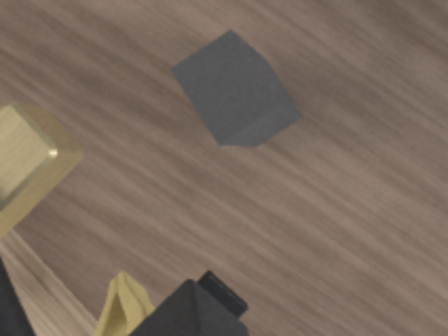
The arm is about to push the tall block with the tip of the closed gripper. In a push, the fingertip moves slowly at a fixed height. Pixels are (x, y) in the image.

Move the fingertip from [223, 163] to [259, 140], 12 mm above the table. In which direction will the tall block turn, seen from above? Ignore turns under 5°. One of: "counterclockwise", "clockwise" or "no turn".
counterclockwise
